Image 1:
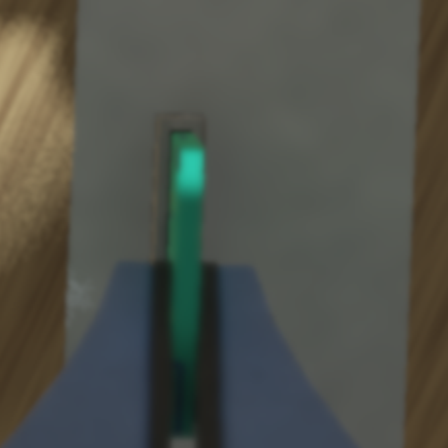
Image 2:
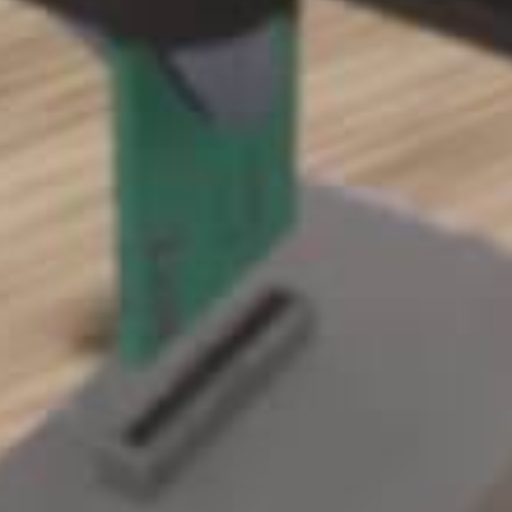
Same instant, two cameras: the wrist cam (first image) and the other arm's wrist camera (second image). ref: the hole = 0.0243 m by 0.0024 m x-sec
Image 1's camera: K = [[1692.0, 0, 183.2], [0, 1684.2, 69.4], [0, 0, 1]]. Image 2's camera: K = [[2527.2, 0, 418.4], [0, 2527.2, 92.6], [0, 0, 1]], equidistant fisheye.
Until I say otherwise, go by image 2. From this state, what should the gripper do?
It's lined up and straight, so push it straight in.
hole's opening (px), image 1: (176, 243)
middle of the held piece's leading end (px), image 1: (178, 251)
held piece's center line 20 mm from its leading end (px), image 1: (183, 276)
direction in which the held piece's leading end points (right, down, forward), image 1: [-0.02, 0.00, 1.00]
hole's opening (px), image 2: (210, 365)
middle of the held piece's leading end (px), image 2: (210, 295)
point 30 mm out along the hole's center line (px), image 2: (209, 82)
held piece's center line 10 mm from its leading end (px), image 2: (210, 202)
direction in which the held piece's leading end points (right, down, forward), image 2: [-0.04, 0.82, 0.56]
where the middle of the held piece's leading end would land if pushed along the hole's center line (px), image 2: (211, 365)
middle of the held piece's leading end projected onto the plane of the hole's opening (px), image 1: (177, 242)
